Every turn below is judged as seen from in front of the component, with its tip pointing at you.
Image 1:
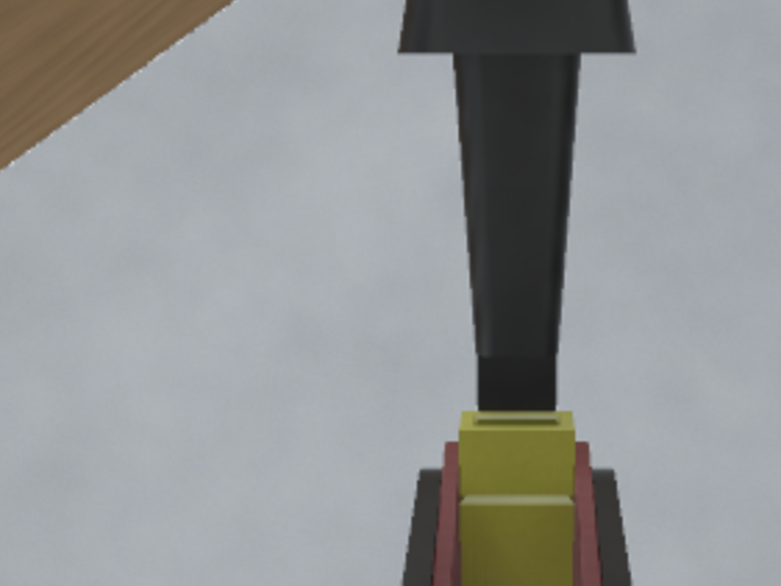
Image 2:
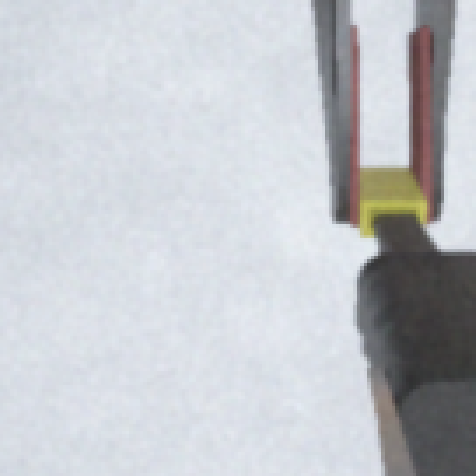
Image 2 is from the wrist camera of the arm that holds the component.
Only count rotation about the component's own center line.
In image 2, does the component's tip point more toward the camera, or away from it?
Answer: away
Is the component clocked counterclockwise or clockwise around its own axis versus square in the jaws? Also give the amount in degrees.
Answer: 0 degrees
